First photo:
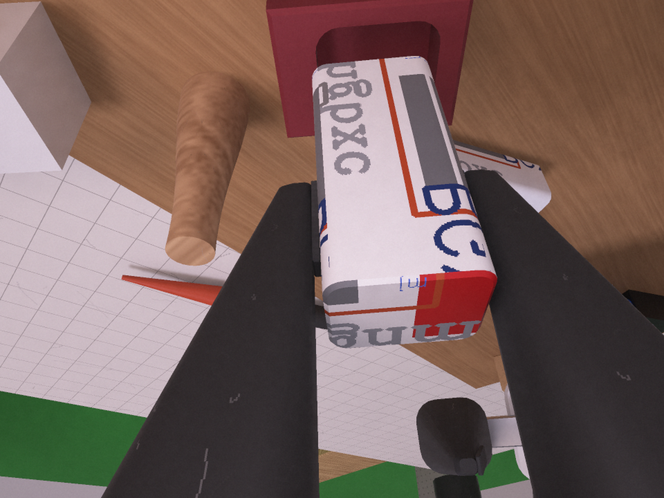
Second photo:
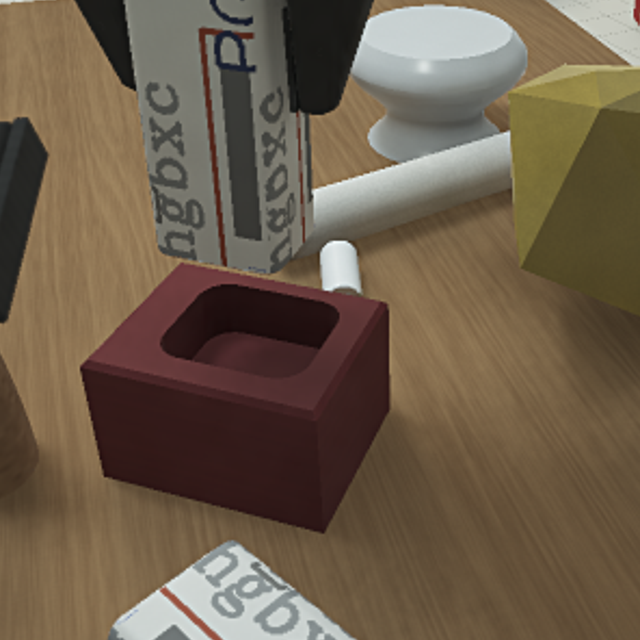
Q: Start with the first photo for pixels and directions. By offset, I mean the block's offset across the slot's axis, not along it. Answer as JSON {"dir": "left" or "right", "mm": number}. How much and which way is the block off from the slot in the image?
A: {"dir": "left", "mm": 3}
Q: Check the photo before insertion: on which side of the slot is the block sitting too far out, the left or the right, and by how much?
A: The left, 3 mm
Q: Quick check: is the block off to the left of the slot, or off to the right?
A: It's off to the left.
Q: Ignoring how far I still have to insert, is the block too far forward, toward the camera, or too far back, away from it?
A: It's too far forward.
